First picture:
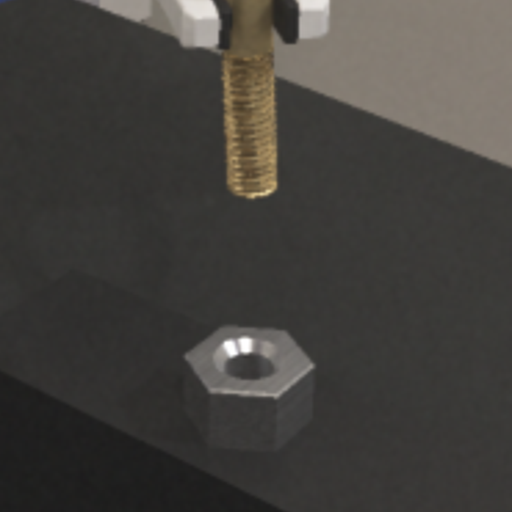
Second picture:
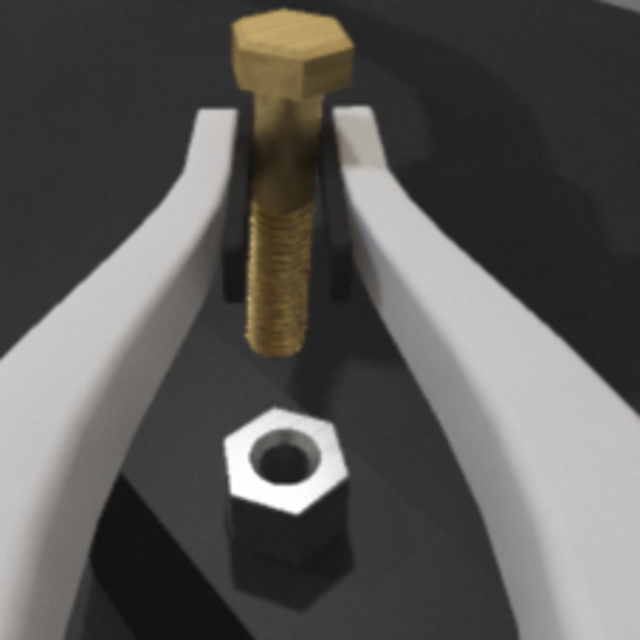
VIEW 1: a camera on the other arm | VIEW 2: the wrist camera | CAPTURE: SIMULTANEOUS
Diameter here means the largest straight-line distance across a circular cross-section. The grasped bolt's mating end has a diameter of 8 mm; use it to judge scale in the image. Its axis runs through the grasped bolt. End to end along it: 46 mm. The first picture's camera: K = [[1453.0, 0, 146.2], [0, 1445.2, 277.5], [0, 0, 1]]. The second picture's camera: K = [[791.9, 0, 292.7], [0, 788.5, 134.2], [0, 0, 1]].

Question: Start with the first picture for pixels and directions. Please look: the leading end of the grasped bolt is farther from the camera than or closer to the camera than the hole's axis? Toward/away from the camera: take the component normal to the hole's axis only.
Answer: Farther
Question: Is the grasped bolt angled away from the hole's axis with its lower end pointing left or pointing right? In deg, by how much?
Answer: Right, 3 deg
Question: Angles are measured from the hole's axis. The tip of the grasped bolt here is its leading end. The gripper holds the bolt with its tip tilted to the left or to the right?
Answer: The tip is tilted to the right.
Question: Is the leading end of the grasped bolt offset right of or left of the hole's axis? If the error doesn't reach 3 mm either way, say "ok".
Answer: ok
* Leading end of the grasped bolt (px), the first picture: (252, 187)
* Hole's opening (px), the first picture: (249, 358)
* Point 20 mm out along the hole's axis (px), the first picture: (251, 256)
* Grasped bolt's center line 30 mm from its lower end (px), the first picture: (246, 8)
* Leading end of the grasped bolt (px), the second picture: (275, 339)
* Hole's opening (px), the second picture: (284, 456)
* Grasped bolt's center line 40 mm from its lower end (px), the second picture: (289, 75)
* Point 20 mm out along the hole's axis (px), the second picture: (284, 362)
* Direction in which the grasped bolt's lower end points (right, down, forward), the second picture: [-0.05, 0.88, 0.47]
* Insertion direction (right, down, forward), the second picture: [0.00, 0.89, 0.45]
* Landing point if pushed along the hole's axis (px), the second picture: (276, 485)
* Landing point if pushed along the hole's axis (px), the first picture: (248, 338)
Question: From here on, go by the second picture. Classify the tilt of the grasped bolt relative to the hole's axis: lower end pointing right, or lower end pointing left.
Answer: Left
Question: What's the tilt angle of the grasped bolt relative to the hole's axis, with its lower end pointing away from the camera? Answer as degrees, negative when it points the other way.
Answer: 2
